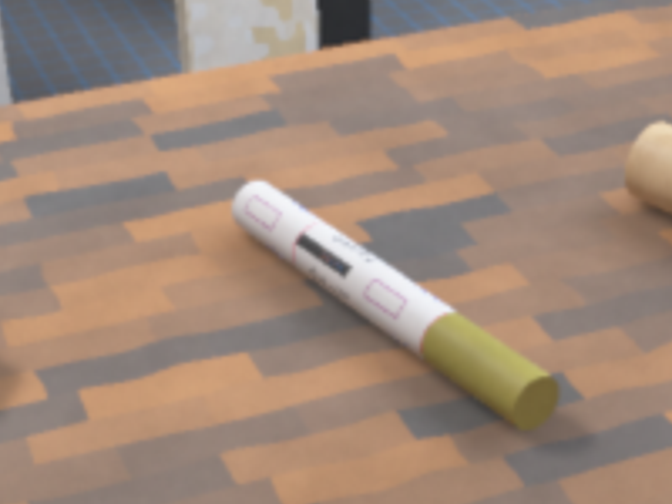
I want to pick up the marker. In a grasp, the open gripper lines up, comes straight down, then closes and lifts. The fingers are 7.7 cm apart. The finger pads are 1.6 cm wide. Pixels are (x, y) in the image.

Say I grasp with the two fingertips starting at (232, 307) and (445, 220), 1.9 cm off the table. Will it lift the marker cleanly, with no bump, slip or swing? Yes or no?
No
